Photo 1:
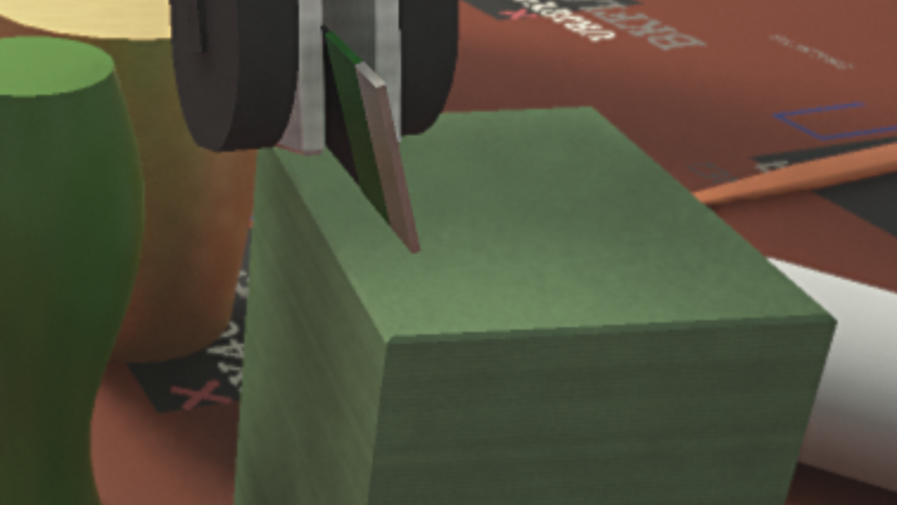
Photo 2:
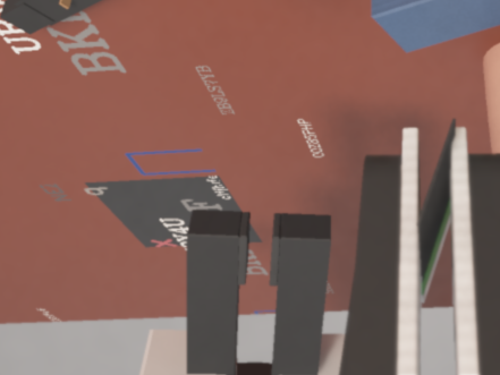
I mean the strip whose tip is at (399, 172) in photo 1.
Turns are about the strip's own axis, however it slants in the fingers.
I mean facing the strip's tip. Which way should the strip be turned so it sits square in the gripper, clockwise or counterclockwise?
clockwise
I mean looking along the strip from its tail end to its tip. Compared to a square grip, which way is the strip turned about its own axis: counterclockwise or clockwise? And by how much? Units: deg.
18.5° clockwise
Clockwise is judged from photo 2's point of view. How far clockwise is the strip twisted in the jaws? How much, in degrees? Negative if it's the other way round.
+18.5
